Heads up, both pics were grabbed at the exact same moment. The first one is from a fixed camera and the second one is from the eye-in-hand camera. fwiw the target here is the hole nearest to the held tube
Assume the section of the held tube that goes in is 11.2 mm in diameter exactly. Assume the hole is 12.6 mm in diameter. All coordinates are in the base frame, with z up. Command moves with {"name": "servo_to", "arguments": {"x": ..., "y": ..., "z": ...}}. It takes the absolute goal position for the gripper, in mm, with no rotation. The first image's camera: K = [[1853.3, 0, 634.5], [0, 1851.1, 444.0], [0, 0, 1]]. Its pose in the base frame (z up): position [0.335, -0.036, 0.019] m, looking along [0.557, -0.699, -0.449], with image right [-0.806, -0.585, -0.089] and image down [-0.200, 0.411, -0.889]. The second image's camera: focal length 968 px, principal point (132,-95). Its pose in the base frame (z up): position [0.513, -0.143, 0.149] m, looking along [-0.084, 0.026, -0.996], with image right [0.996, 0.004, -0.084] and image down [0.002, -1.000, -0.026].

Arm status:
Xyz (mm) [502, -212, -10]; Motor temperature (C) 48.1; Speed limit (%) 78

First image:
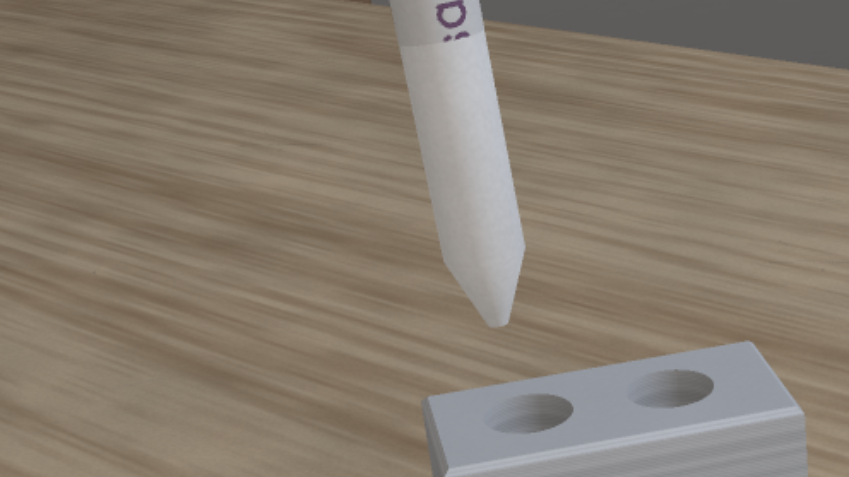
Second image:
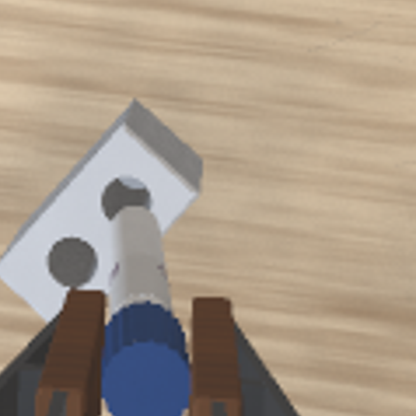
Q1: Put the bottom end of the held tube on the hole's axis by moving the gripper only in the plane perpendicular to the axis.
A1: {"name": "servo_to", "arguments": {"x": 499, "y": -213, "z": -10}}

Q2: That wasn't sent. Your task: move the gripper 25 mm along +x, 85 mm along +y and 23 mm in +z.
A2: {"name": "servo_to", "arguments": {"x": 527, "y": -127, "z": 13}}
